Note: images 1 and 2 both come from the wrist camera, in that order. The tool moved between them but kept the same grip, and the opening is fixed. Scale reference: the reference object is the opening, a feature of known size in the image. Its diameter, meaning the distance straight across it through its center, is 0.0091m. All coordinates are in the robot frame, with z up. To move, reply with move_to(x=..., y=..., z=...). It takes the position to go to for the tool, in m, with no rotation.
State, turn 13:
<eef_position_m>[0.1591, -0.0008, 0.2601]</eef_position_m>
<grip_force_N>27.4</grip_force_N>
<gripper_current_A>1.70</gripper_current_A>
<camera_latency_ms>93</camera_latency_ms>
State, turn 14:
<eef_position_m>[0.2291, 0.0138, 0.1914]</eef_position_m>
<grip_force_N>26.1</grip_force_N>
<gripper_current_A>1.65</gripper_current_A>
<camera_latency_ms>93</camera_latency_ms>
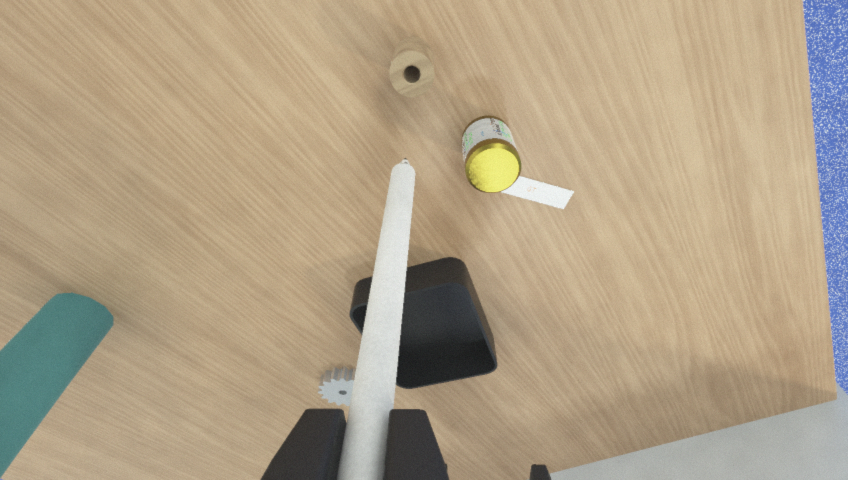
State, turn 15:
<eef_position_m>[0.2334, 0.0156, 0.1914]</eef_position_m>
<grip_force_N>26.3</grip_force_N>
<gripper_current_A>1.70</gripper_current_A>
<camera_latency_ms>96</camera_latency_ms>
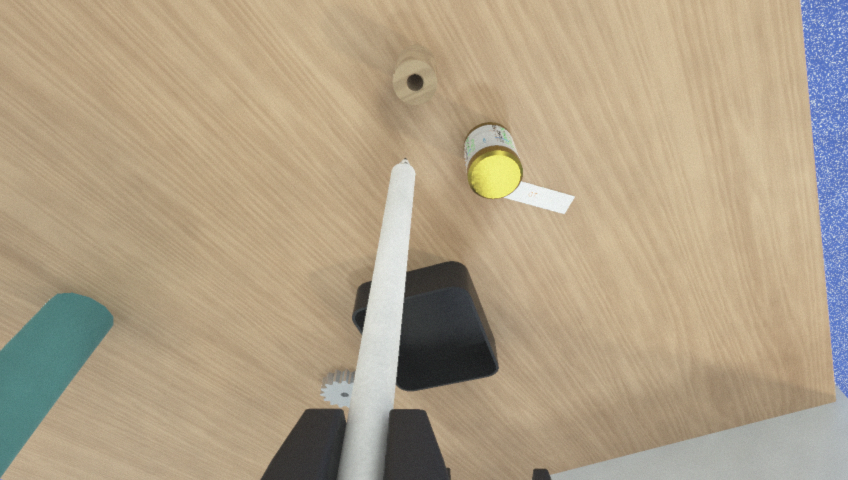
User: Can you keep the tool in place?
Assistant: move_to(x=0.2334, y=0.0156, z=0.1914)
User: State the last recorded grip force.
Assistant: 26.3 N
